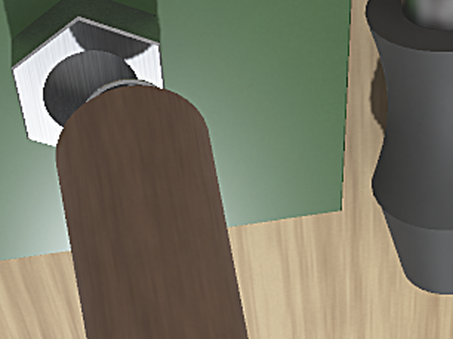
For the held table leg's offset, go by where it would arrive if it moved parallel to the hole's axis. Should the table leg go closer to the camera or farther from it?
Farther

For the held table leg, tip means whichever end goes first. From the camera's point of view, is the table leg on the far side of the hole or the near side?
The near side

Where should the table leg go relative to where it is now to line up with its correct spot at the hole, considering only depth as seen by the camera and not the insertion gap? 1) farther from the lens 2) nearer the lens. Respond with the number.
1

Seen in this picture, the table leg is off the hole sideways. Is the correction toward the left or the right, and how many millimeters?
Toward the left, 5.5 mm

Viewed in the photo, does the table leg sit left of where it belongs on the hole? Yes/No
No

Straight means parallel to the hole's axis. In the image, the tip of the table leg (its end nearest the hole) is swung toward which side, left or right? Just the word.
left
